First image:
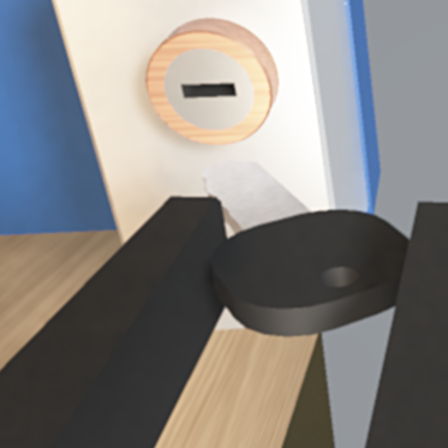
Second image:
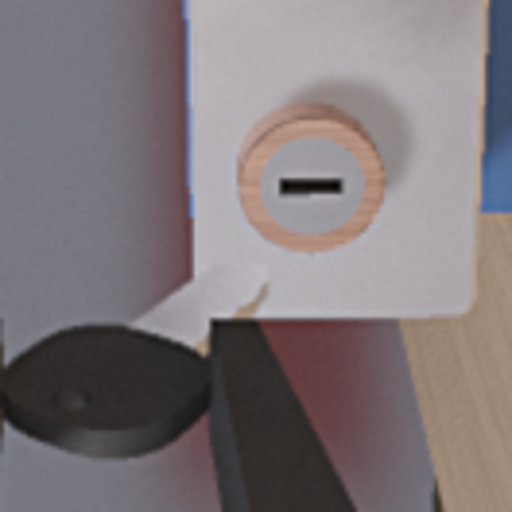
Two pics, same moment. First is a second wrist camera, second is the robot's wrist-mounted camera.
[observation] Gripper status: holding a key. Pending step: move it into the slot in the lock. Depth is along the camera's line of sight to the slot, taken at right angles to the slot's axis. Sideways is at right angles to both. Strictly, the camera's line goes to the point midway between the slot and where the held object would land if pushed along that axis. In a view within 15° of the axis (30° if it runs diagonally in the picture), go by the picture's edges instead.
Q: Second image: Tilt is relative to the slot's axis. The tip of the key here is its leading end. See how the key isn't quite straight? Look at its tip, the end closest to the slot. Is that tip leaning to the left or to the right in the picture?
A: Right

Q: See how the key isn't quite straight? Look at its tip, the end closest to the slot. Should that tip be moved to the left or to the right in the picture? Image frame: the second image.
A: Left

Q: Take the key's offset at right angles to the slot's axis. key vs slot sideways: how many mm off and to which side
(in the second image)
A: 9 mm, left

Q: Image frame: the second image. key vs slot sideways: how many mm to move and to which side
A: 9 mm, right

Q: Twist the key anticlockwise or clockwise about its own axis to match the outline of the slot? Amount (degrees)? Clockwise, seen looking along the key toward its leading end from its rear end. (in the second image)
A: 2.2° anticlockwise

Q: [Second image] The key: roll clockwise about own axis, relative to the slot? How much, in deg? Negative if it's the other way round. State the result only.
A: 2.2
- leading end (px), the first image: (219, 169)
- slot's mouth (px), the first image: (209, 90)
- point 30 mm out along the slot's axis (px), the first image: (154, 169)
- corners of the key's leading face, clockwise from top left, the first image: (208, 163), (227, 159), (229, 174), (211, 178)
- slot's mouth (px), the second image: (311, 186)
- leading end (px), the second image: (258, 272)
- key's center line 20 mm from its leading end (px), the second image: (170, 339)
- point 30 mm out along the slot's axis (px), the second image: (331, 269)
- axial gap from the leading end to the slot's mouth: 31 mm
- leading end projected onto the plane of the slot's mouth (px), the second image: (248, 187)
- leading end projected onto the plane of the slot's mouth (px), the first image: (262, 88)

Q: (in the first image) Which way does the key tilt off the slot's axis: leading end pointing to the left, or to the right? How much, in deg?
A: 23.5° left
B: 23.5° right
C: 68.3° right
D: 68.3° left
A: A

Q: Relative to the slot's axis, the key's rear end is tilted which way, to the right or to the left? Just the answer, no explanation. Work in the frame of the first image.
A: right

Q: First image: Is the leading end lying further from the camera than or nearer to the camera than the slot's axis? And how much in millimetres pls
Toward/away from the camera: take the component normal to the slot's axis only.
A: 5 mm nearer

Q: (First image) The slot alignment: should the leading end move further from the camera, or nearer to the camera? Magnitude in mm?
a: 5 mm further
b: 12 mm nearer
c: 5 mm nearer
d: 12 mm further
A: a
